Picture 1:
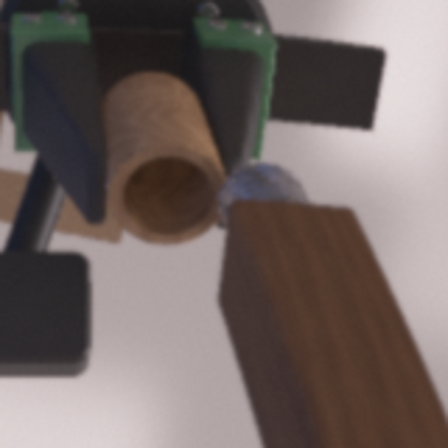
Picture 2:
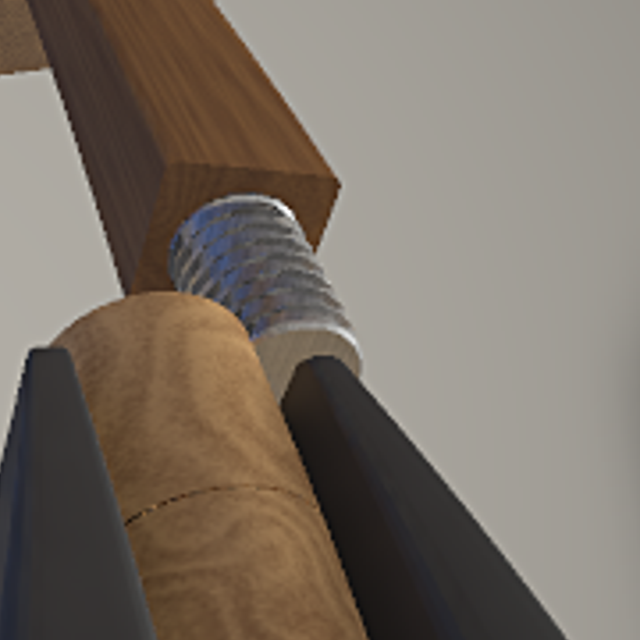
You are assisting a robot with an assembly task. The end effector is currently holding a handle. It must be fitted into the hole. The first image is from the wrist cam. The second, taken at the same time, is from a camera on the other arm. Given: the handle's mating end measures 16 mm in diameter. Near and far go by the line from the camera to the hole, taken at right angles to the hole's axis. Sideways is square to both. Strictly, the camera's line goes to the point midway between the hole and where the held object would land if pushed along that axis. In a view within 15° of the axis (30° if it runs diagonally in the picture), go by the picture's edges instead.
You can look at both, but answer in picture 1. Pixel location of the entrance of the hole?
(168, 196)
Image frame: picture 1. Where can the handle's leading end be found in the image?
(260, 198)
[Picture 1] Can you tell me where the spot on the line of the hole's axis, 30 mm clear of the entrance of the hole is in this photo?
(186, 281)
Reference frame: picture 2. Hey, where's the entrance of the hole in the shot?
(141, 378)
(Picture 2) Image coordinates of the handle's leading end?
(292, 384)
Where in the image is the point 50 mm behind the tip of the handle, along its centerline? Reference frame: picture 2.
(166, 108)
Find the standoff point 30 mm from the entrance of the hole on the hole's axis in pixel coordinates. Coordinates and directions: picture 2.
(73, 189)
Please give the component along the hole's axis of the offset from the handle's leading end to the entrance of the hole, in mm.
1 mm
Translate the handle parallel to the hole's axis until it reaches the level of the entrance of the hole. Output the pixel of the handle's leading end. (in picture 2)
(295, 391)
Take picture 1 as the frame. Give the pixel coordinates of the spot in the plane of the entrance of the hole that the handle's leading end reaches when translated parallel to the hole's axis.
(259, 196)
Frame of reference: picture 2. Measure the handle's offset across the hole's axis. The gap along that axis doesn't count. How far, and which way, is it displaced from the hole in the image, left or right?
13 mm right
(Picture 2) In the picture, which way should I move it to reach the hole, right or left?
left
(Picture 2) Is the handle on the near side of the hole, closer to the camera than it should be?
No
